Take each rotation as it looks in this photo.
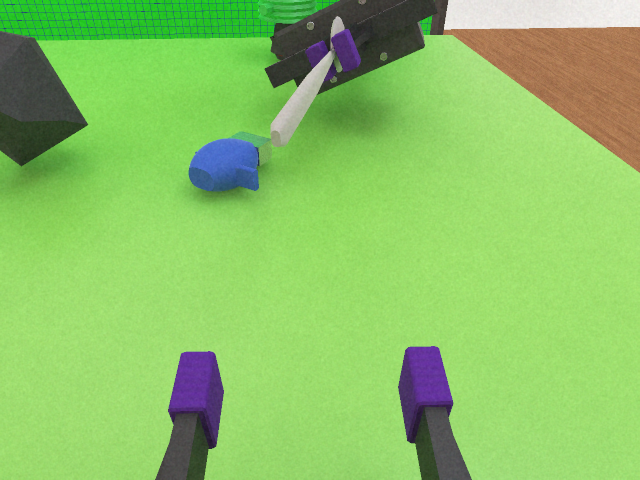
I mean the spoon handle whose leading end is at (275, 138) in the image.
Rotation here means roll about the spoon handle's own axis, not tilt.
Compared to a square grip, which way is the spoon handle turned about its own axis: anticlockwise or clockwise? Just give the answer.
Clockwise
